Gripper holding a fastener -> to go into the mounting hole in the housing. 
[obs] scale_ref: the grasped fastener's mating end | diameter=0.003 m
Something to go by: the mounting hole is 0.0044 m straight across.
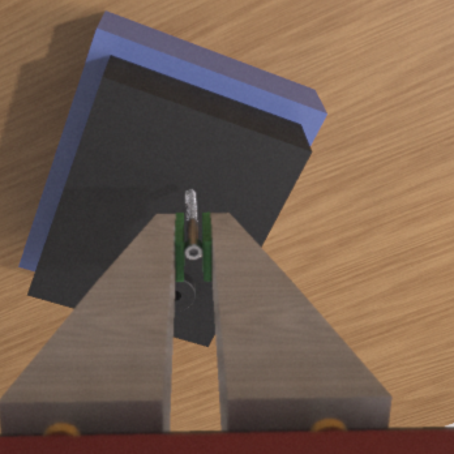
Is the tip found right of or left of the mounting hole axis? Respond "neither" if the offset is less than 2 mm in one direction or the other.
right
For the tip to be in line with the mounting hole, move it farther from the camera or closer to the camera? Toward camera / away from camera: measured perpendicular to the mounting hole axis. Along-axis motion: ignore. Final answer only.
farther
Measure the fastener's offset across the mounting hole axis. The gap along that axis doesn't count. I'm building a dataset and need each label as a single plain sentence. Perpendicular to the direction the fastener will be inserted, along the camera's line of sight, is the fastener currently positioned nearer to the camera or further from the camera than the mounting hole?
It is positioned nearer to the camera.
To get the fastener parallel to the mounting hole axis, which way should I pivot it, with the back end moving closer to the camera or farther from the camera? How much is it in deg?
1° closer
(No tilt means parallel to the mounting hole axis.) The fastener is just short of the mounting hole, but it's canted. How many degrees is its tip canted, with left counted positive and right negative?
+2°
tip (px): (190, 193)
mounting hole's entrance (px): (174, 295)
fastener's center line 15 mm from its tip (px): (191, 223)
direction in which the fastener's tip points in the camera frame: [-0.04, -0.45, 0.89]
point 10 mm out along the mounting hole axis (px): (173, 317)
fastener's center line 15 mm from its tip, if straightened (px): (190, 222)
